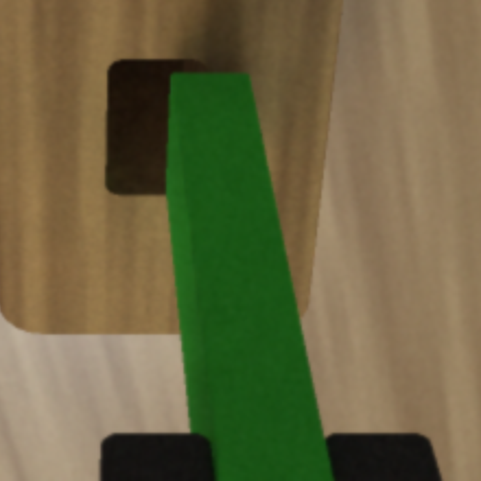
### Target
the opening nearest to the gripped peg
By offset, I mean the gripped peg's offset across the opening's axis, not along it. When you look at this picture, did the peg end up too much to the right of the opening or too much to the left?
right
